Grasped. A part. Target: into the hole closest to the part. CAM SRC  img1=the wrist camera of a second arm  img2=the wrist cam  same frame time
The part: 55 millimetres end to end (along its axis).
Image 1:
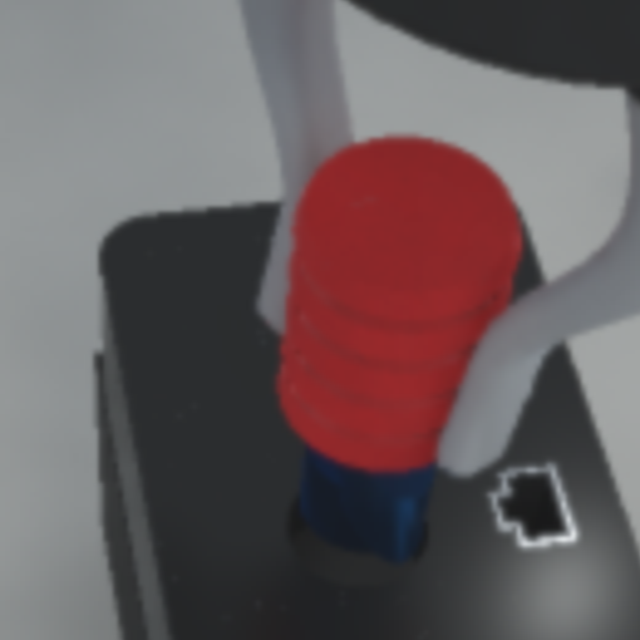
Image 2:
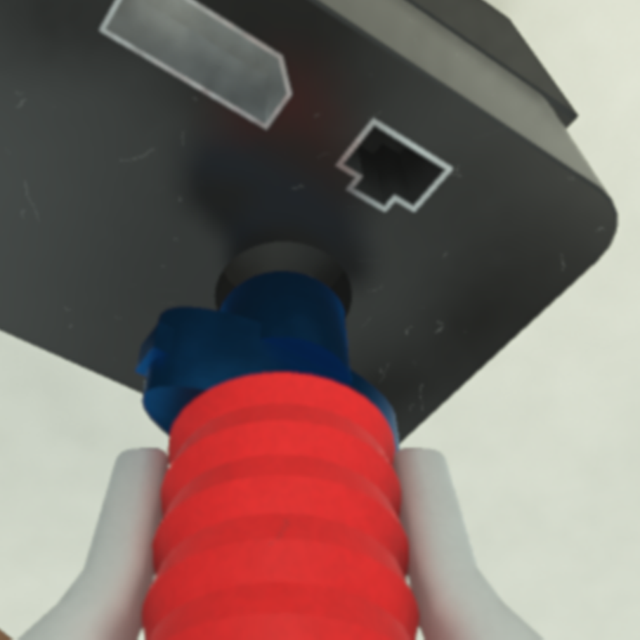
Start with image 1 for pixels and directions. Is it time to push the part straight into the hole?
Yes. It's lined up and straight, so slide it straight in.
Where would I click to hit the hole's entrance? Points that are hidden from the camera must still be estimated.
(357, 527)
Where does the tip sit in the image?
(362, 503)
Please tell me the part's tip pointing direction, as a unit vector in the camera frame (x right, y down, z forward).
[-0.03, 0.49, 0.87]
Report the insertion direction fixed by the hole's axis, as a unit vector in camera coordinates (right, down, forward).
[-0.03, 0.48, 0.88]
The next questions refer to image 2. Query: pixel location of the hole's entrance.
(283, 298)
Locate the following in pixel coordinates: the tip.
(282, 318)
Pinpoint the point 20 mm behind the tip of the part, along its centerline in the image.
(281, 426)
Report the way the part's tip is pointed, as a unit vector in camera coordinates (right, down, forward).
[0.01, -0.55, 0.83]
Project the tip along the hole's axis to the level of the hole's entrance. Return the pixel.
(282, 295)
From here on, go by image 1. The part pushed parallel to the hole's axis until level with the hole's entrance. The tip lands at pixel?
(358, 525)
